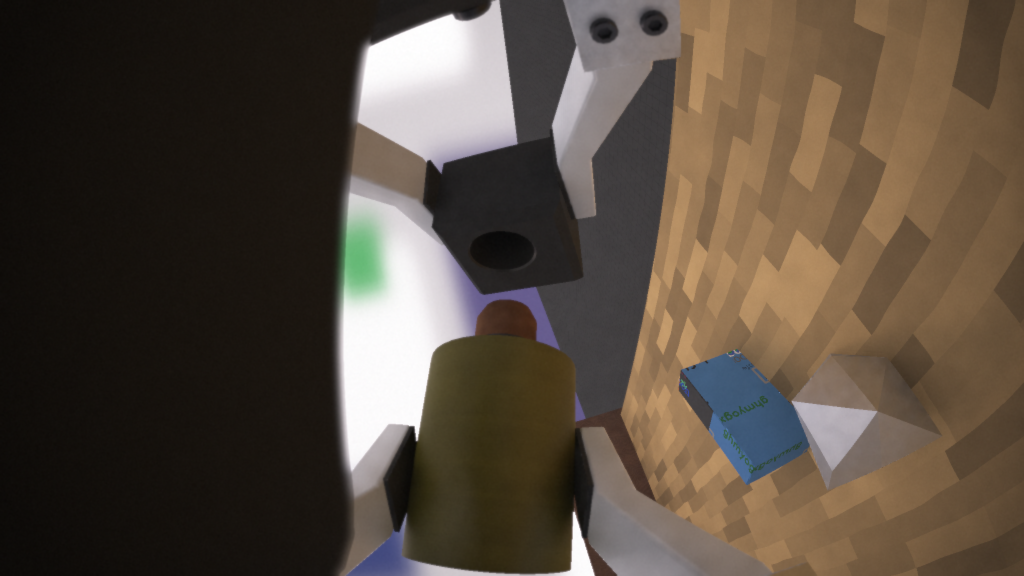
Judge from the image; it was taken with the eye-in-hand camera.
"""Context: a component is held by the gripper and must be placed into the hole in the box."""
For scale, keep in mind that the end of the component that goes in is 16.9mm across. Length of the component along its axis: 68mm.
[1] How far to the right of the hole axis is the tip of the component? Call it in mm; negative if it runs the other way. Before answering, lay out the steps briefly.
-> Tip at (507,312), hole at (502,253)
Gap along the axis ≈ 9.8 mm
Pushed straight in, it lands at (508,283)
Its miss has a component of 7.0 px to the right
Scale that way ≈ 3.56 px/mm
Offset = 7.0 / 3.56 = 2.0 mm
=> +2.0
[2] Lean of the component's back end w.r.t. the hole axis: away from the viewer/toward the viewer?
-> toward
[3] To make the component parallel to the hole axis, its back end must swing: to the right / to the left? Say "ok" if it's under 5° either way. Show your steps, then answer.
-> Tip at (507,312)
50 mm back along its center line: (492,492)
If it were straight, that would be at (504,494)
The difference has a component of 12.0 px to the left
At about 4.23 px/mm, that's 12.0 / 4.23 = 2.8 mm
Its back end leans asin(2.8 / 50) = 3° that way, so its tip points to the right
=> ok
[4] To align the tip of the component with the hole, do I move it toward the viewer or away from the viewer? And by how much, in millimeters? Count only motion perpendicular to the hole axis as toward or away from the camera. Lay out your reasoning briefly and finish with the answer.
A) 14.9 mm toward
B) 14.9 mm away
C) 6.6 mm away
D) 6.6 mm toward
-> Tip at (507,312), hole at (502,253)
Gap along the axis ≈ 9.8 mm
Pushed straight in, it lands at (508,283)
Its miss has a component of 29.9 px away from the viewer
Scale that way ≈ 2.01 px/mm
Offset = 29.9 / 2.01 = 14.9 mm
=> A
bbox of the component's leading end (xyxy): [484, 299, 530, 324]
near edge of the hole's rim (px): (502,232)
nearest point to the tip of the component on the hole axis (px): (501,284)
